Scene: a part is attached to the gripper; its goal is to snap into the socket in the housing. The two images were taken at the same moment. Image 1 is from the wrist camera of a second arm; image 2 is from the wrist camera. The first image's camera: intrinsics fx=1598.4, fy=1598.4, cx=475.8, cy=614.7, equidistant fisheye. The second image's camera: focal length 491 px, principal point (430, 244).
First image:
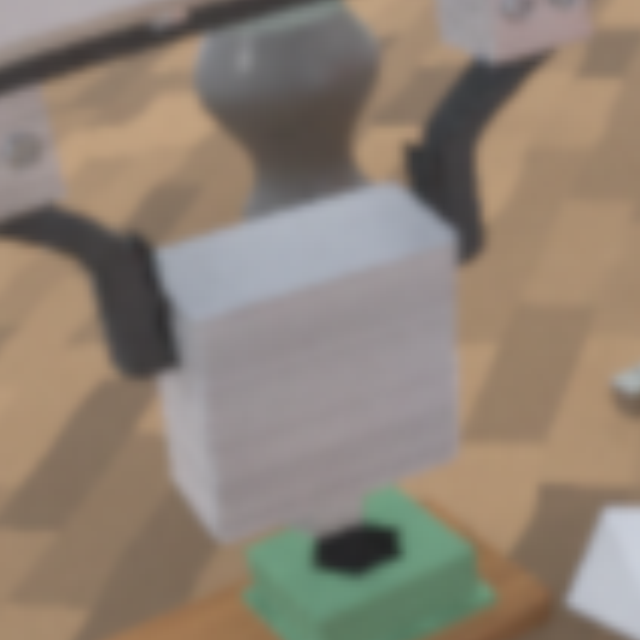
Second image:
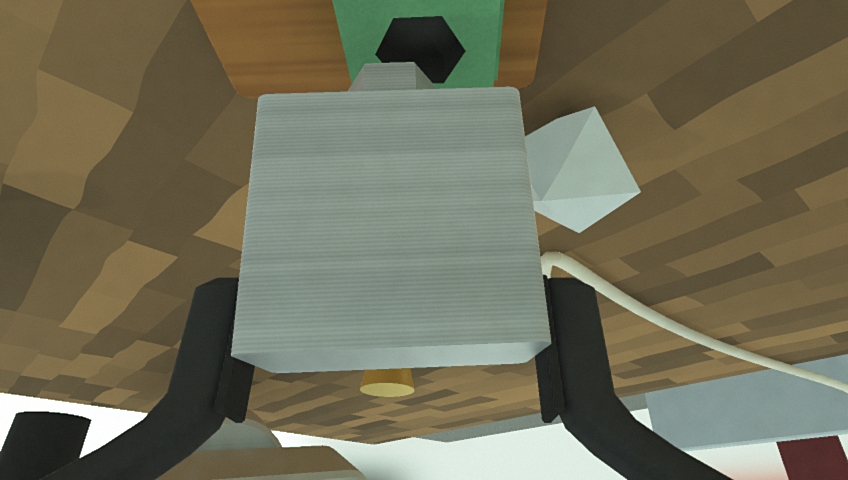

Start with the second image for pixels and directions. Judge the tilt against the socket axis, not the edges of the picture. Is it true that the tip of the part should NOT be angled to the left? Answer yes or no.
yes
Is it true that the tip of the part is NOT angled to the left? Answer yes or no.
no
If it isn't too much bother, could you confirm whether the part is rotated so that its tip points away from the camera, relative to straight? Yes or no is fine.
No
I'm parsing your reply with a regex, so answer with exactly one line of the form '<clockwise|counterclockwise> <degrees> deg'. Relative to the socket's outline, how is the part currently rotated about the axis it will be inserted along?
clockwise 3 deg
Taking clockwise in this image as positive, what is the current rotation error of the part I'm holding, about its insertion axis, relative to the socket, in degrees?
+3°
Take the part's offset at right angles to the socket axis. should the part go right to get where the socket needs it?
yes
